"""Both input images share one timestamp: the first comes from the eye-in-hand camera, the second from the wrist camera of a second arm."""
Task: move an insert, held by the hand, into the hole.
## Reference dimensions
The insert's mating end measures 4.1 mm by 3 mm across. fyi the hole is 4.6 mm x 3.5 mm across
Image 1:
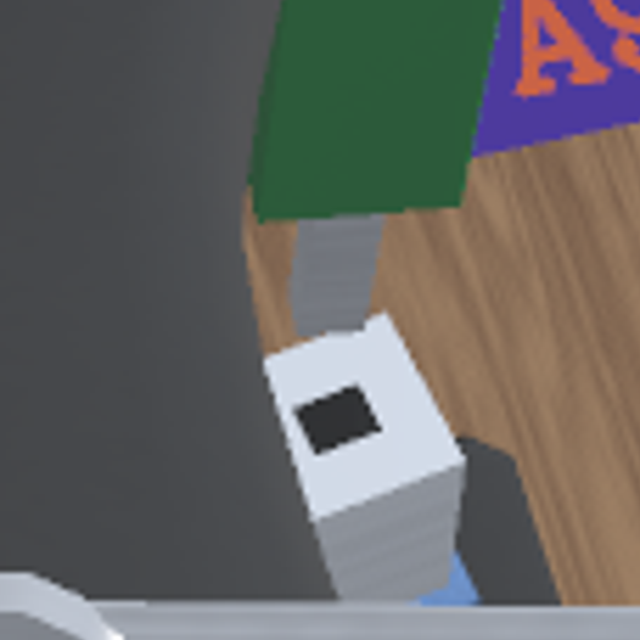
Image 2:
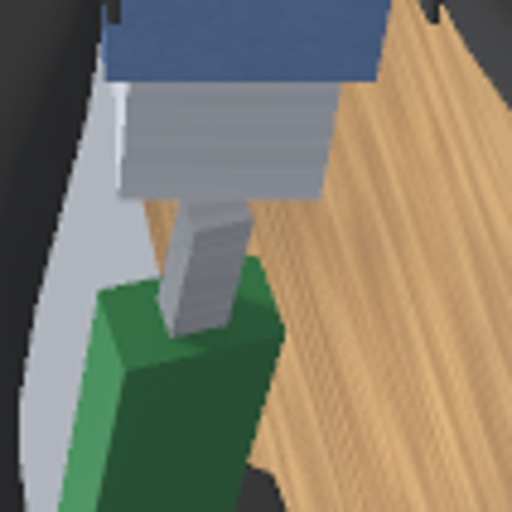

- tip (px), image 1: (325, 313)
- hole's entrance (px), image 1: (337, 419)
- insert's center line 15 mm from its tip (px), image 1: (350, 164)
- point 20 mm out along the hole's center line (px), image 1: (352, 238)
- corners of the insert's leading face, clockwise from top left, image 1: (287, 294), (355, 288), (364, 332), (296, 338)
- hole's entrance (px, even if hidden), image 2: (214, 121)
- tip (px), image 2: (217, 206)
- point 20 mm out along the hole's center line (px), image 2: (195, 277)
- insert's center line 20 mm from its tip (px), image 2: (183, 347)
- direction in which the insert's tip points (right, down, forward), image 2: [0.05, -0.64, -0.76]
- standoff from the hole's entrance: 11.6 mm
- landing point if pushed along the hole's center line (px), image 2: (229, 112)
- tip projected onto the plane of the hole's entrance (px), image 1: (318, 415)

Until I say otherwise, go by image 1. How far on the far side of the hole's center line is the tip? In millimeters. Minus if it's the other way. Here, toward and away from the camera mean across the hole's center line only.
+0.1

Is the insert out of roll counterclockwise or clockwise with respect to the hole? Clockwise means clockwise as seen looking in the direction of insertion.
clockwise

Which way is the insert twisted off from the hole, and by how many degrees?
Clockwise, 15°

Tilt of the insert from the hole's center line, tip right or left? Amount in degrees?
3° left

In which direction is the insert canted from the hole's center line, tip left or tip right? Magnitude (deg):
3° left

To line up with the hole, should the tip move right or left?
right

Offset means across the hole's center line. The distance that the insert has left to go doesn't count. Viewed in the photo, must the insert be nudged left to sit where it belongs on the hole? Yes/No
No

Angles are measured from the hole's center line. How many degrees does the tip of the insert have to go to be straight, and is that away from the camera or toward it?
2°, away from the camera

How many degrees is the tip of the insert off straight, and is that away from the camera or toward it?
2°, toward the camera

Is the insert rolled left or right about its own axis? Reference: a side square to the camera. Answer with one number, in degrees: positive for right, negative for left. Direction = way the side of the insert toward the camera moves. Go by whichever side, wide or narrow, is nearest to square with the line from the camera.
+18

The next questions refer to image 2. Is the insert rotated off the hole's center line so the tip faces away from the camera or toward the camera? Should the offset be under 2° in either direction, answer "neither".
neither

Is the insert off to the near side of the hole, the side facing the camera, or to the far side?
far

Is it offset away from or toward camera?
Away
